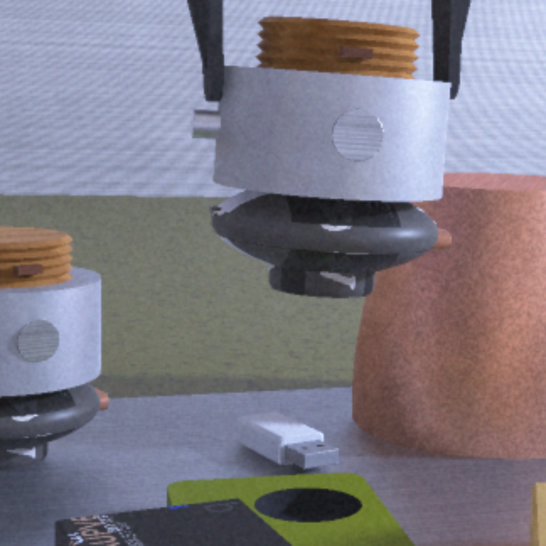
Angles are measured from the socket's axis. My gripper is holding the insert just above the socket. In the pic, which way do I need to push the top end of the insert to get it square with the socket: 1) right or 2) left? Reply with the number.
2
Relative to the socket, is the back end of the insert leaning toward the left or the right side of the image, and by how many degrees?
Toward the right side, 2 degrees
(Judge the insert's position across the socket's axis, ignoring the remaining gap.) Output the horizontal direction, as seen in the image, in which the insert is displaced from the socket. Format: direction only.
right
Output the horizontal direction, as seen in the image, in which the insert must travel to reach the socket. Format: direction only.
left
